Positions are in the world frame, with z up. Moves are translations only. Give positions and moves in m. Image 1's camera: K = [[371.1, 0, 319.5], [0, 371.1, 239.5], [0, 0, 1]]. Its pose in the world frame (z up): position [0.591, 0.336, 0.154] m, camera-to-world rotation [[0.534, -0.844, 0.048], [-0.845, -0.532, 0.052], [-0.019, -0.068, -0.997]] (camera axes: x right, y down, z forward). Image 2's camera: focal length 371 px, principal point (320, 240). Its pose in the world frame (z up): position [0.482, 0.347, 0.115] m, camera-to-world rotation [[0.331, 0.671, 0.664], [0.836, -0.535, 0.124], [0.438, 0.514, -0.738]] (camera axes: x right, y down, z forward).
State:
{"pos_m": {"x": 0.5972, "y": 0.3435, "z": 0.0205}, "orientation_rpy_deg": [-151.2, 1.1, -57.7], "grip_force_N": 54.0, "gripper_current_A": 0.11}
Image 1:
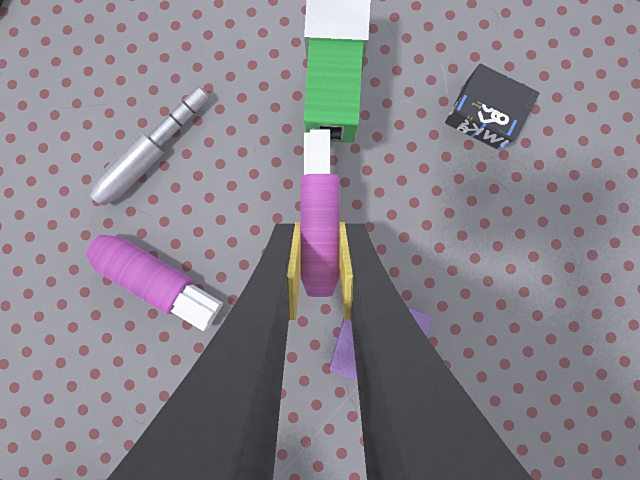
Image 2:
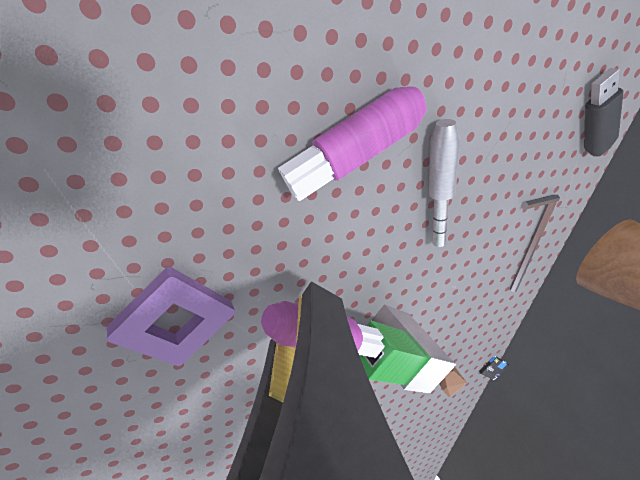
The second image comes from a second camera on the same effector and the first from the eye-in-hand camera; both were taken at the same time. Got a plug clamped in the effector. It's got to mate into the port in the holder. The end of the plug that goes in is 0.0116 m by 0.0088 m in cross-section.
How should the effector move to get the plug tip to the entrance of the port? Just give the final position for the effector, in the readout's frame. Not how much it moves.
{"x": 0.5995, "y": 0.3405, "z": 0.0208}
